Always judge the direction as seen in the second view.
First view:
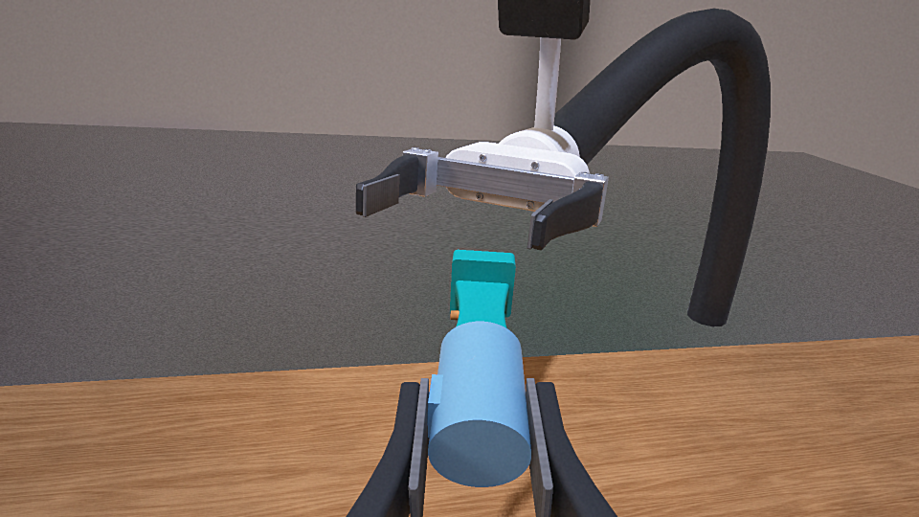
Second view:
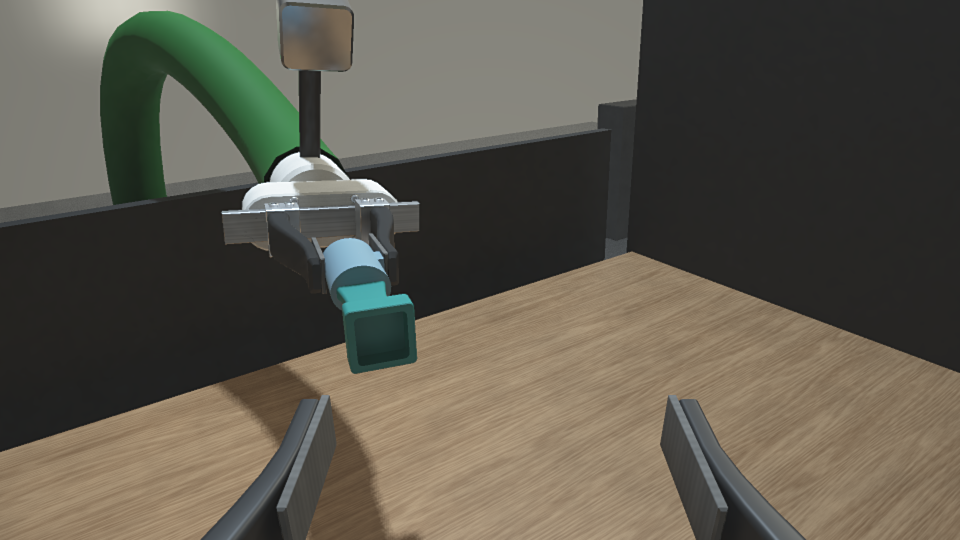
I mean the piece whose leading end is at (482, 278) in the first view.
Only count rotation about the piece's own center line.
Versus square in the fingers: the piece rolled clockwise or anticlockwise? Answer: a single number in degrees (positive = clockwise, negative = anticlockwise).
-3

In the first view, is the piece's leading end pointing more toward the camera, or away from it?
Away
